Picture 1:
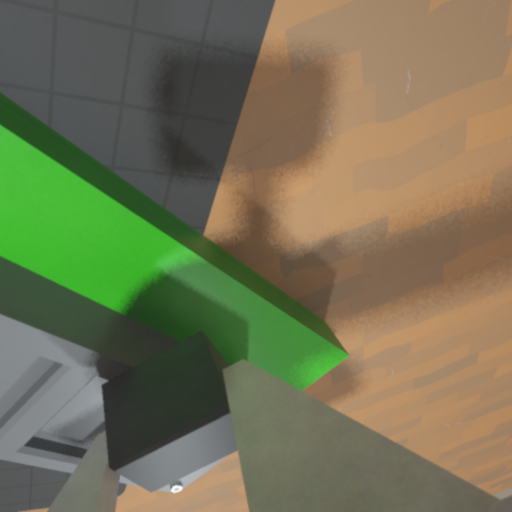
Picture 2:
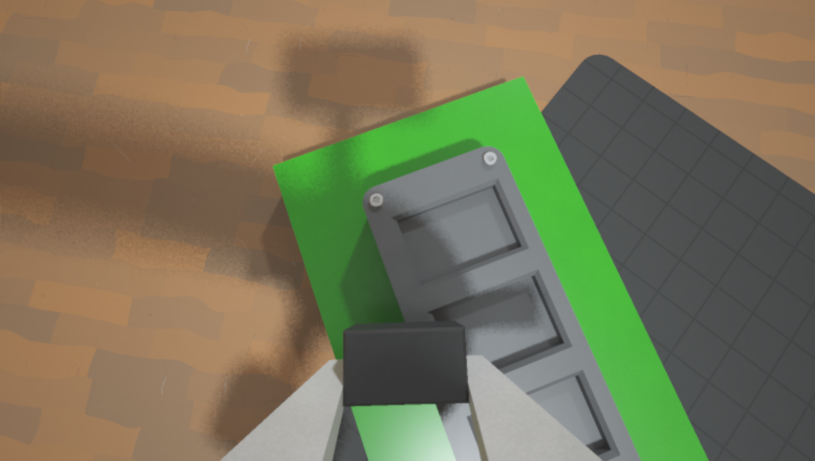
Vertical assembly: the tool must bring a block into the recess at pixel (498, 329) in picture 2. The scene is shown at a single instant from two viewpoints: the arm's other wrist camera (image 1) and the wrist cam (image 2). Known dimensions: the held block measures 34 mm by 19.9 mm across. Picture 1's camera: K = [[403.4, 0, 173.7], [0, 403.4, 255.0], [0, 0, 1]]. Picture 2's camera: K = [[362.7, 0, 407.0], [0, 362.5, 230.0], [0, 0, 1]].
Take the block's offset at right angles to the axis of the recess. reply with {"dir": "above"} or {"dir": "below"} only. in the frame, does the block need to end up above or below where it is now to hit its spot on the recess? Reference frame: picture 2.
{"dir": "above"}

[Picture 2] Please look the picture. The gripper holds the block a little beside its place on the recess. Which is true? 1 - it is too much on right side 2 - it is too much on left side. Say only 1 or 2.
2

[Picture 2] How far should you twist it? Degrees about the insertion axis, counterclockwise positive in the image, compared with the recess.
+19

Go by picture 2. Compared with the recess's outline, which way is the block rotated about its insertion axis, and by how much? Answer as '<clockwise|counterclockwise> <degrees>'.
clockwise 19
